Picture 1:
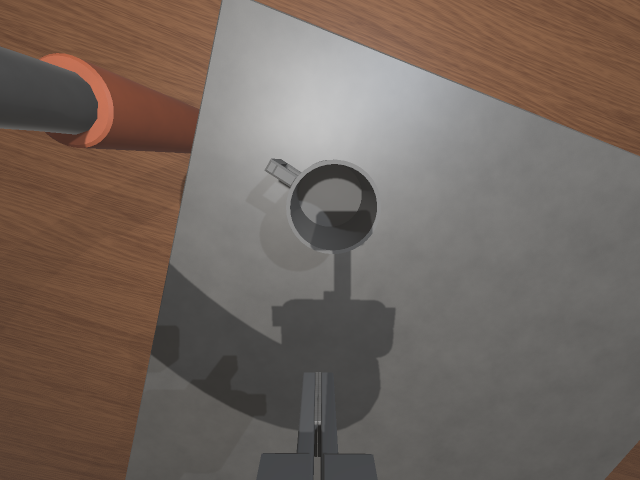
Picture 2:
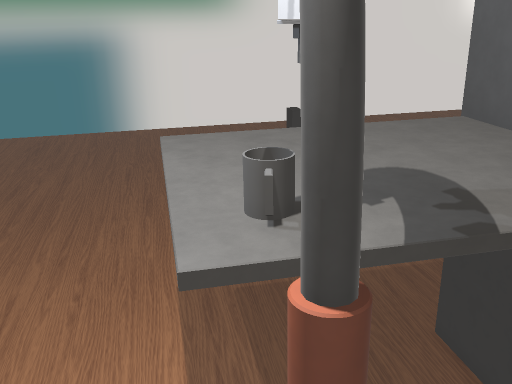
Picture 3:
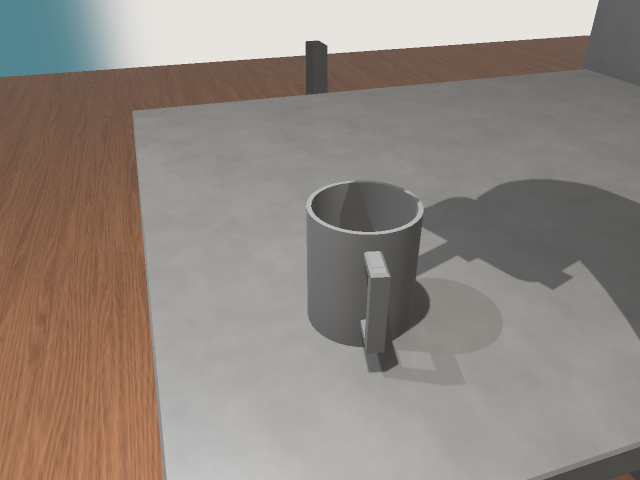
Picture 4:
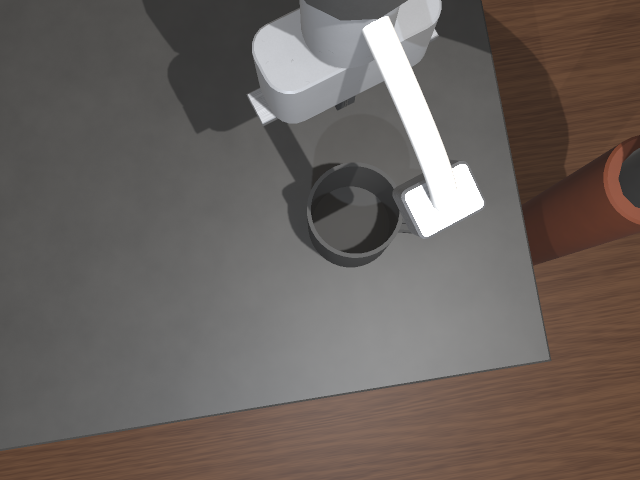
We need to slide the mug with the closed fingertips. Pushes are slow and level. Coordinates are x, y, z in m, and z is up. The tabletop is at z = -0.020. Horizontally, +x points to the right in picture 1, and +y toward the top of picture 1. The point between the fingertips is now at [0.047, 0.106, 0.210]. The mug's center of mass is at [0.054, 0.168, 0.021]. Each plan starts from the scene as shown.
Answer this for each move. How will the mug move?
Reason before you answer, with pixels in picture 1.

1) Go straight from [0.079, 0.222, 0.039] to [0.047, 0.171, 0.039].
Center of mass: [326, 197]
Path: [354, 141] to [320, 195]
Looking along the push, its line passes 0.008 m right of the center of mass.
Pushing on the right turns it counterclockwise.
Answer: It slides, and turns counterclockwise by about 25° (seen from above).

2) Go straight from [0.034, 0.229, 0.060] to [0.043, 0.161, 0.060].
Center of mass: [326, 197]
Path: [305, 131] to [315, 209]
Looking along the push, its line passes 0.012 m right of the center of mass.
Pushing on the right turns it counterclockwise.
Answer: It slides, and turns counterclockwise by about 20° (seen from above).
